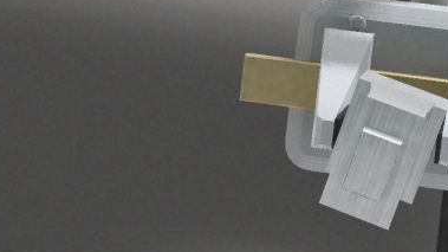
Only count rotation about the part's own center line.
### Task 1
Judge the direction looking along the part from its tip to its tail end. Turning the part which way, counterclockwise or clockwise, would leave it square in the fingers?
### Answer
Counterclockwise
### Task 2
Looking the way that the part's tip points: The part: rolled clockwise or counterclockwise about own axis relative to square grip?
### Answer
Counterclockwise
